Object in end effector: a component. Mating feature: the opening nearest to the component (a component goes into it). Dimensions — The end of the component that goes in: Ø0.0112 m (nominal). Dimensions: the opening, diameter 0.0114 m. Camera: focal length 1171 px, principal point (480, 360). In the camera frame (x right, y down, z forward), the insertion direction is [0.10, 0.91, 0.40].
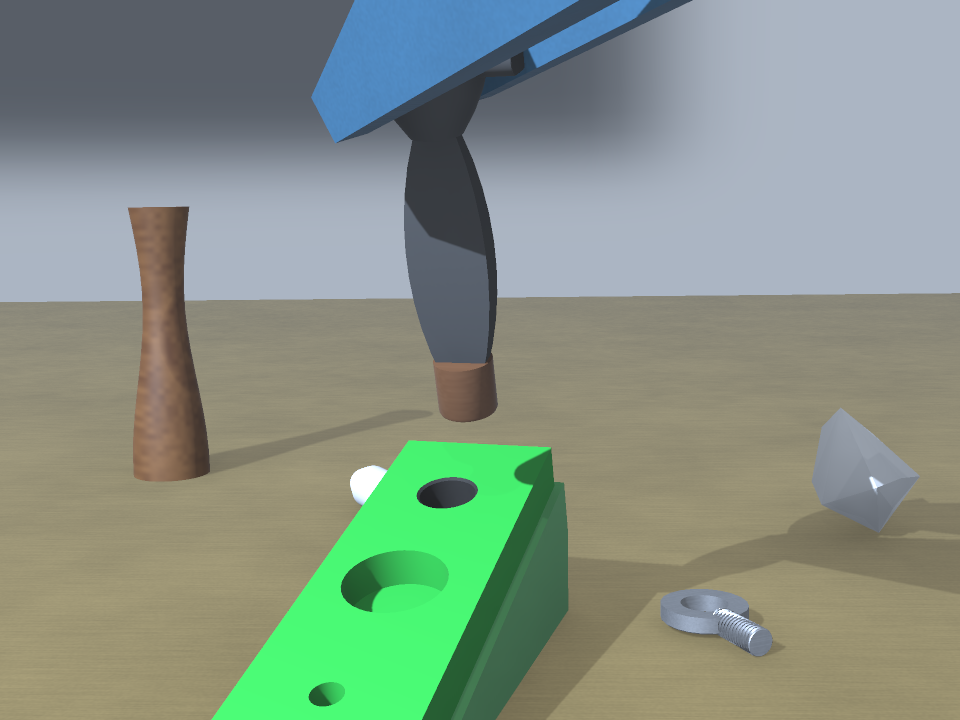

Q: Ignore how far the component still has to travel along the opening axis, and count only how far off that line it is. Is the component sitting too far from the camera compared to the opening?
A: No
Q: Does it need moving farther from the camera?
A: Yes.
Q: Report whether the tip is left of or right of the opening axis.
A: Right
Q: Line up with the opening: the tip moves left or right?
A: Left
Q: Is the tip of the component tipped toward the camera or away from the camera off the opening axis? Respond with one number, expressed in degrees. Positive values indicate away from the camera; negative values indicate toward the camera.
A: 0.2
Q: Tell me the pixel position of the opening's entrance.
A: (447, 492)
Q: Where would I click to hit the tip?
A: (468, 409)
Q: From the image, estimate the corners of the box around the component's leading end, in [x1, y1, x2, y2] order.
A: [441, 397, 496, 422]
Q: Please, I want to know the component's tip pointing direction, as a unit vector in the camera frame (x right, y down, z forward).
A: [0.10, 0.91, 0.40]
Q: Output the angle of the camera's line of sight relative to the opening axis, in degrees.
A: 60.4
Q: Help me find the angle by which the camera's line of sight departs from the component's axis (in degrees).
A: 64.0
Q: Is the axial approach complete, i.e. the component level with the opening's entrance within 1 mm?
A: No
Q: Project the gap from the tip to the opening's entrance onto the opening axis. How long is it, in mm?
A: 20.8 mm
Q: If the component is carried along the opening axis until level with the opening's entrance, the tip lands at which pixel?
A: (479, 504)
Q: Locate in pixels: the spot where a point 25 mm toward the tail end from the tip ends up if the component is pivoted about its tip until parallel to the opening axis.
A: (454, 285)
